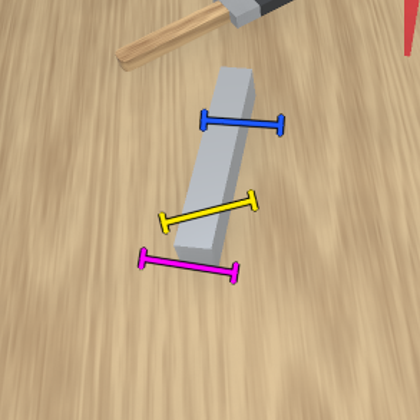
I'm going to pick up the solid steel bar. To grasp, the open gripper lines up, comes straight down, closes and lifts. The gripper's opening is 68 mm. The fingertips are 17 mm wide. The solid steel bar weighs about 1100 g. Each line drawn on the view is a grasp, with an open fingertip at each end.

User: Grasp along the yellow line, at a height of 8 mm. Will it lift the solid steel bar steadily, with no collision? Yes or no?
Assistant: No
